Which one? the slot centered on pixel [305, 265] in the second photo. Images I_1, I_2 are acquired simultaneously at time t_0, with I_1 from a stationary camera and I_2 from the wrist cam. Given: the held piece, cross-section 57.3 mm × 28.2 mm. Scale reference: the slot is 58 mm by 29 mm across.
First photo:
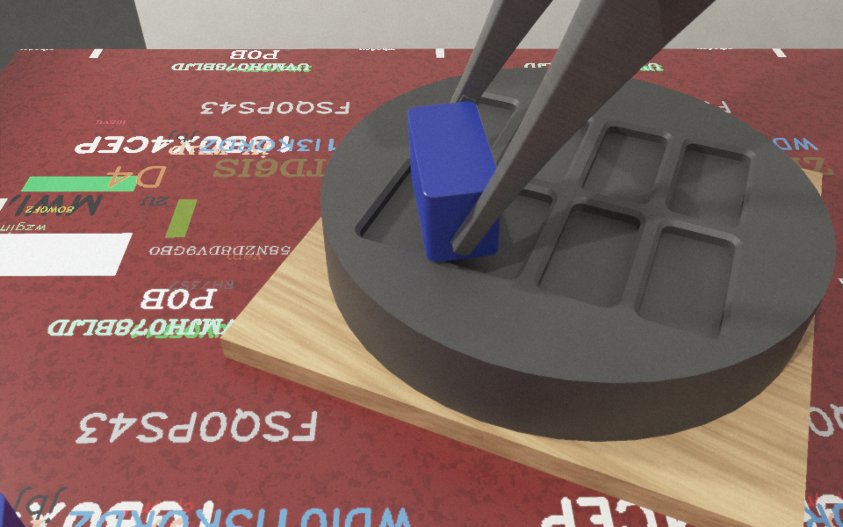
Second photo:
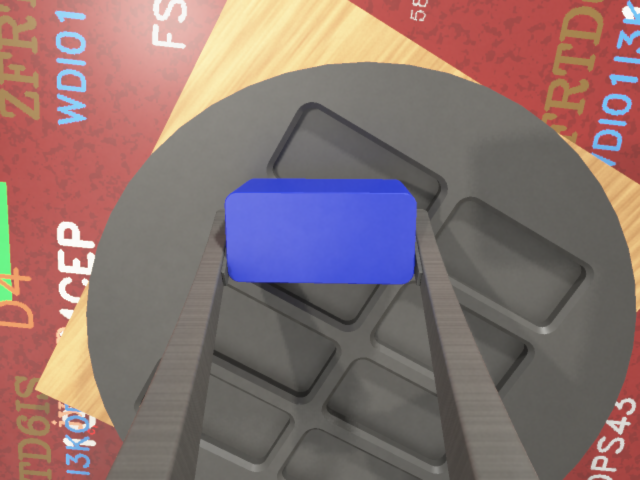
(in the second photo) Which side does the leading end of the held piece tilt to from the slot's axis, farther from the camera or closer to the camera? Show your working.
If it were straight, the held piece would be seen about 14° from end-on
It's seen about 12° from end-on
Its rear end leans 14 - 12 = 2° closer to the camera, so its leading end points farther from the camera
=> Farther

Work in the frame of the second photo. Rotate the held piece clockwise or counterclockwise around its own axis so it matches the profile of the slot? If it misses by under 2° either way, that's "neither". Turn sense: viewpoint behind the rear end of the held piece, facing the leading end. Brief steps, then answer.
Across its leading end, its midline runs from (245, 216) to (403, 218)
Matched to the slot, that would run from (254, 177) to (391, 256)
So it's rolled about 30° counterclockwise
=> Clockwise

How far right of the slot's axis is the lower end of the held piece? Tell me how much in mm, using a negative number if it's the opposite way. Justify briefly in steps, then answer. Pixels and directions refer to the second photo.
Leading end at (323, 217), slot at (305, 265)
Gap along the axis ≈ 3.2 mm
Pushed straight in, it lands at (323, 215)
Its miss has a component of 16.0 px right
Scale that way ≈ 2.68 px/mm
Offset = 16.0 / 2.68 = 6.0 mm
=> 6.0

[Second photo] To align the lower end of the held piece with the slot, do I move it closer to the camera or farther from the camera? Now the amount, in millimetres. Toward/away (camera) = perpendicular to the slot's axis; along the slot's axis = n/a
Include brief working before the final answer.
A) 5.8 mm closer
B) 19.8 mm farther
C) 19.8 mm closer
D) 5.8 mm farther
The second photo: leading end at (323, 217), slot at (305, 265)
The first photo: leading end at (452, 210), slot at (502, 223)
Let g be the gap along the axis, d the offset away from the second photo's camera, and s the offset to the right in the second photo
s ≈ 6.0 mm
In the second photo it looks -17.8 mm out along the axis: 0.34 g + 0.94 d - 0.04 s = -17.8
In the first photo it looks 3.3 mm out along the axis: 0.78 g + 0.14 d + 0.61 s = 3.3
Solving: g = 3.1 mm, d = -19.8 mm
=> B
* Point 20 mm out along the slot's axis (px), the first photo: (506, 184)
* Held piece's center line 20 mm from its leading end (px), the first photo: (452, 172)
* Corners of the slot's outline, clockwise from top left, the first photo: (491, 176), (555, 192), (514, 278), (442, 257)
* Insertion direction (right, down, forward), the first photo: [-0.01, 0.74, 0.68]
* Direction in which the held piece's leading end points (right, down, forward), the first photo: [0.04, 0.70, 0.71]
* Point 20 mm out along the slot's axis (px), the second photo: (304, 285)
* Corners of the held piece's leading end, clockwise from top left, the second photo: (244, 178), (404, 179), (402, 256), (246, 254)
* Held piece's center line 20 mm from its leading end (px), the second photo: (321, 229)
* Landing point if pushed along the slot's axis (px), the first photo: (452, 216)
